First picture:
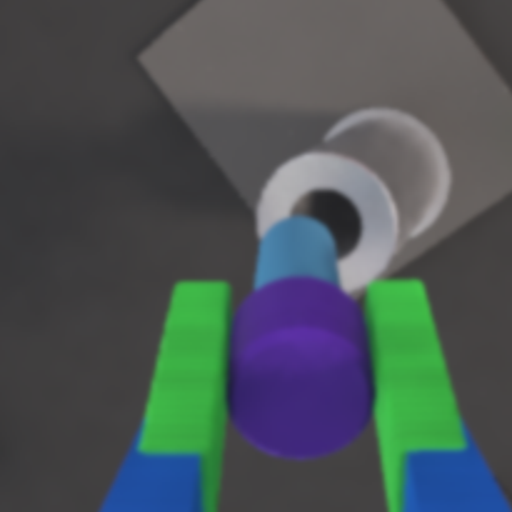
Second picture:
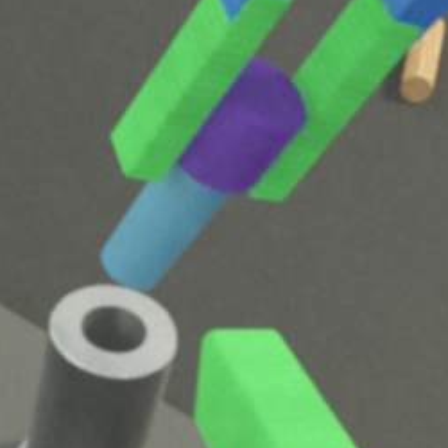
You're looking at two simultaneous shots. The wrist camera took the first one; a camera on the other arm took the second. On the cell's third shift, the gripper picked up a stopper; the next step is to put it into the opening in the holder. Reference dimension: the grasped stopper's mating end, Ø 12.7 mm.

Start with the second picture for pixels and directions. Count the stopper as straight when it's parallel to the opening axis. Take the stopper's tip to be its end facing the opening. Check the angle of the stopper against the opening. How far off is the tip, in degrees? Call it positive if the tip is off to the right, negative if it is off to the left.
-18°
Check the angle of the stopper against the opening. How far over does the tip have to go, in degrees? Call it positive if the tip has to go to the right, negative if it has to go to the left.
+18°
